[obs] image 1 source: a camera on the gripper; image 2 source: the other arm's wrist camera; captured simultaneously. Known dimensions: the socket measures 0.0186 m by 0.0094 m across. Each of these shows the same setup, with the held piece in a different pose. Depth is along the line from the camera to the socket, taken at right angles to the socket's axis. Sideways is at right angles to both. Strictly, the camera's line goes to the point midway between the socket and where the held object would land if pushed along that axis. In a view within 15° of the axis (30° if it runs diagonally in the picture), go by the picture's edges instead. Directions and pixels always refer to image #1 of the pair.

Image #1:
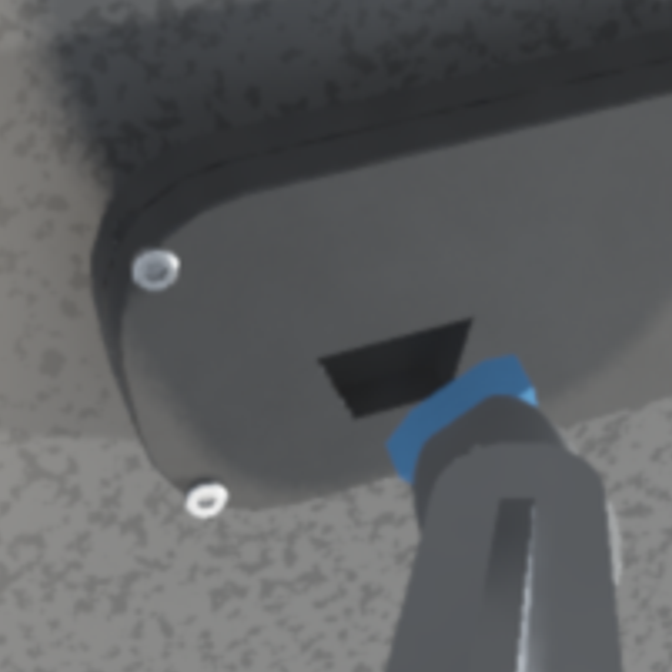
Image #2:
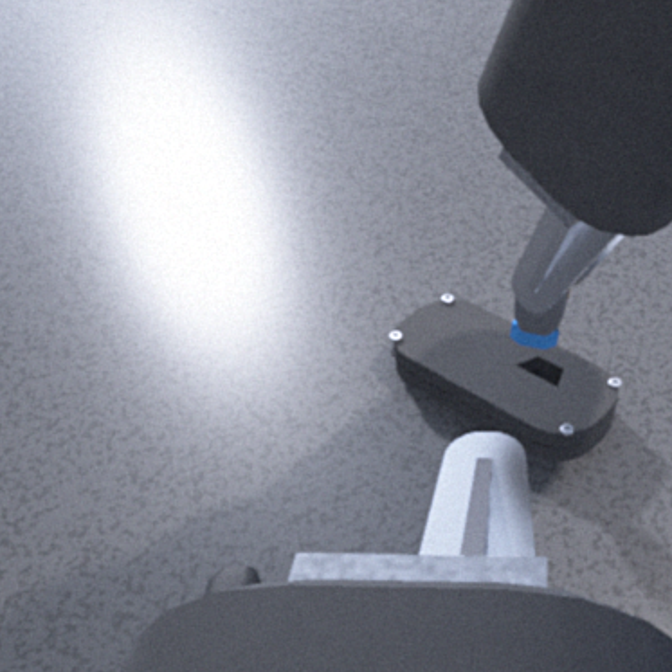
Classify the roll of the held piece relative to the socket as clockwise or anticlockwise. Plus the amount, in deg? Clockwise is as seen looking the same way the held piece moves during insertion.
anticlockwise, 28°

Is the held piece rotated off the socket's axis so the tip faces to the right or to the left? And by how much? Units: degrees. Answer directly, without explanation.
right, 4°

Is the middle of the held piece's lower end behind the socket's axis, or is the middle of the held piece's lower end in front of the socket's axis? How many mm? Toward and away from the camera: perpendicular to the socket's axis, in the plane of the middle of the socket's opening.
in front, 4.4 mm
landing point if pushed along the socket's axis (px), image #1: [410, 327]
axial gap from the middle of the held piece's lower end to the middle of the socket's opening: 14.2 mm

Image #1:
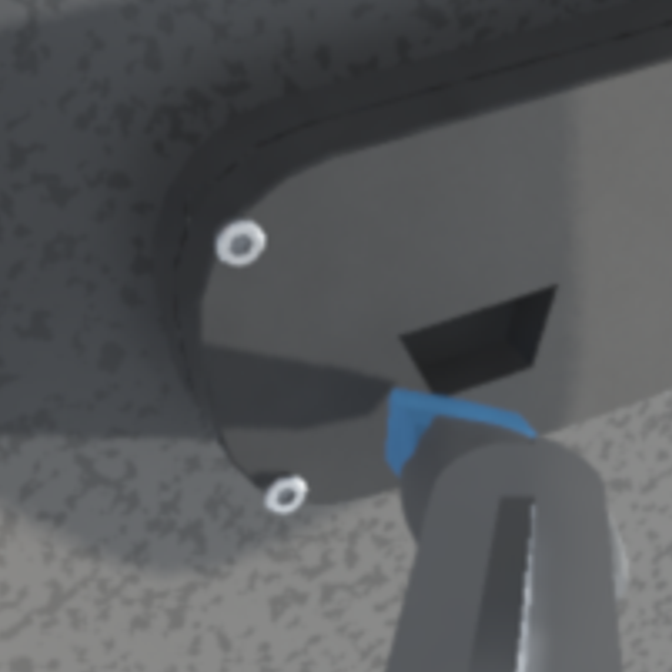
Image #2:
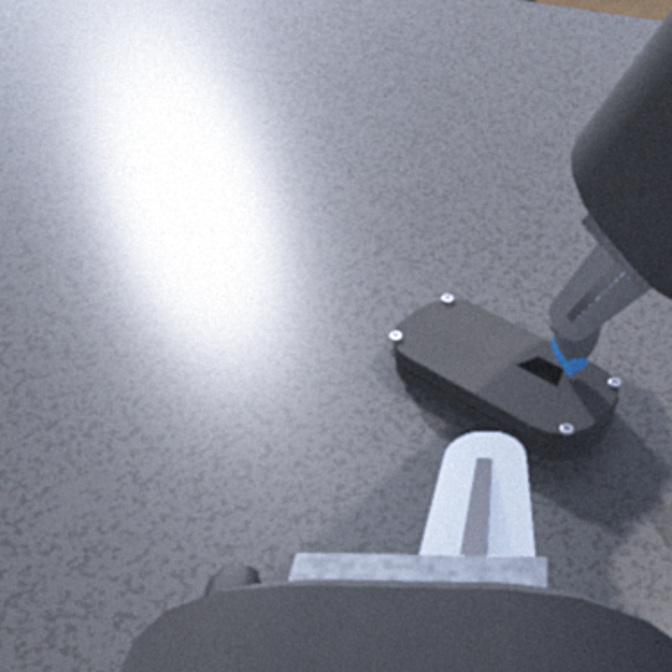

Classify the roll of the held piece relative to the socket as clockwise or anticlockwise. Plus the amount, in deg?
clockwise, 30°

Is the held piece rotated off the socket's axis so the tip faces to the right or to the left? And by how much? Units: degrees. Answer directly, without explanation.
right, 1°
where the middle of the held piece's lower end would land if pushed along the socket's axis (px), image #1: [412, 397]
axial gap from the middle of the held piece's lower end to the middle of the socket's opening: 3.0 mm
